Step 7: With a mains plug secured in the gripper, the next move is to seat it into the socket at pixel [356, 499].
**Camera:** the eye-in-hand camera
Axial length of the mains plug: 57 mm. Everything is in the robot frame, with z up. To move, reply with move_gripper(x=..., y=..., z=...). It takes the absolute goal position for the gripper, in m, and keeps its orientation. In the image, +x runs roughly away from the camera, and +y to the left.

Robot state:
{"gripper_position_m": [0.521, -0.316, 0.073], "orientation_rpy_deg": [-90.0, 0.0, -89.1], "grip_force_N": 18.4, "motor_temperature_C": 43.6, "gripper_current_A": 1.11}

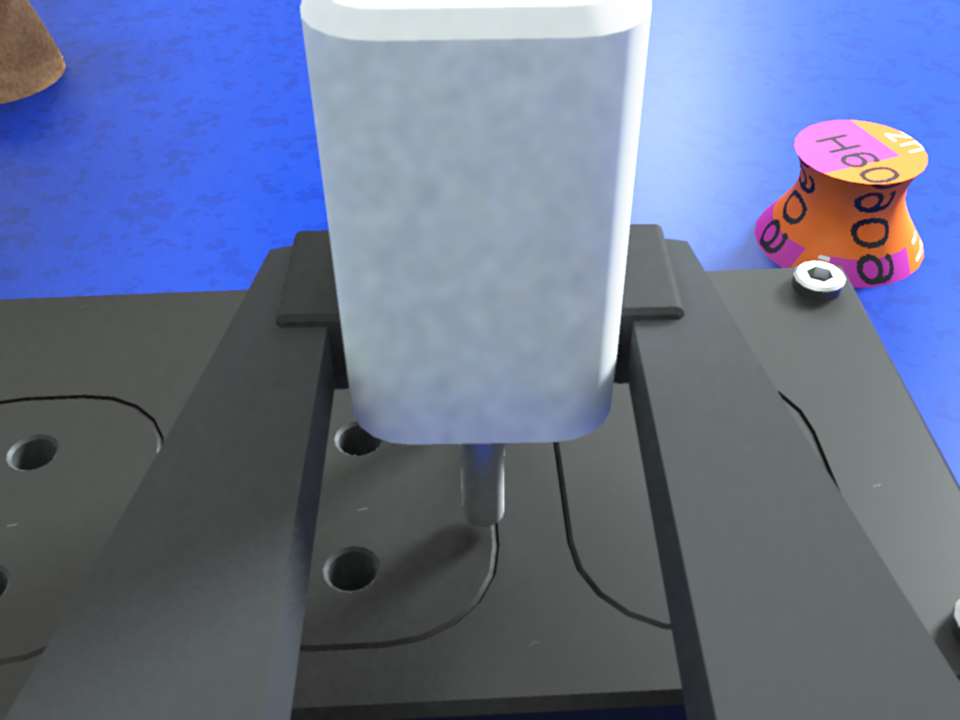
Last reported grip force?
18.4 N
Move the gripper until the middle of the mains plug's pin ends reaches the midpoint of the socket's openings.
move_gripper(x=0.515, y=-0.302, z=0.071)
